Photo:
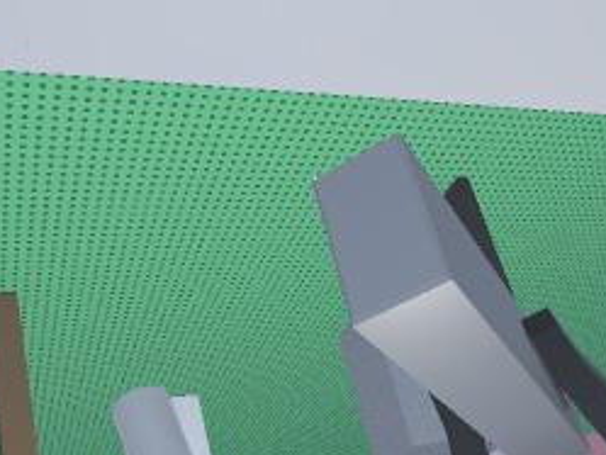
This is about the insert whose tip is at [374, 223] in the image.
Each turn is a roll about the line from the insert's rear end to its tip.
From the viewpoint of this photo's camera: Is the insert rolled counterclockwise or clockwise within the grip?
Clockwise
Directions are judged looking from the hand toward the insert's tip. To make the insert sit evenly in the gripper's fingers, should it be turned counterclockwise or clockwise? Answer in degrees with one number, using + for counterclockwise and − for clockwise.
-4
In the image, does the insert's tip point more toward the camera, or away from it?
Toward
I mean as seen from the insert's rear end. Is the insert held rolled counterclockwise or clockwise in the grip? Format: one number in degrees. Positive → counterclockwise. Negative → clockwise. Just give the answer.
4
